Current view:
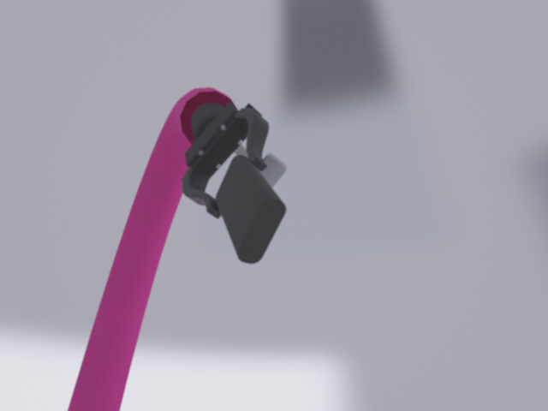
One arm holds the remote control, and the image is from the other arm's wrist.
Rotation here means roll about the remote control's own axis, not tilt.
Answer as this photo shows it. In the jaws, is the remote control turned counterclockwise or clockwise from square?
counterclockwise
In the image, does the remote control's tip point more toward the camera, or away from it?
toward
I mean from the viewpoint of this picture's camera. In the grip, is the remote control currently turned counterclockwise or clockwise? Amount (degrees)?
17.0° counterclockwise
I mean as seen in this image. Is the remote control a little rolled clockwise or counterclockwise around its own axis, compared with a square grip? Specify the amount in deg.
17.0° counterclockwise
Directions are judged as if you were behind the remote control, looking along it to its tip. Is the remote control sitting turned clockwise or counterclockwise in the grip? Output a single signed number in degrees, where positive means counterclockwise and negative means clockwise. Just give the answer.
-17.0
